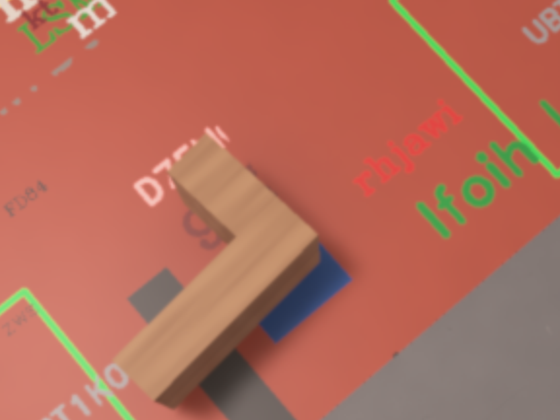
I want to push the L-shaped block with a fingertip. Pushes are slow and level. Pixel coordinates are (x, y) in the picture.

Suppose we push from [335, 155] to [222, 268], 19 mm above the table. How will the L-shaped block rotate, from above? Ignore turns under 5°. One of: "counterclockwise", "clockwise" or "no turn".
no turn
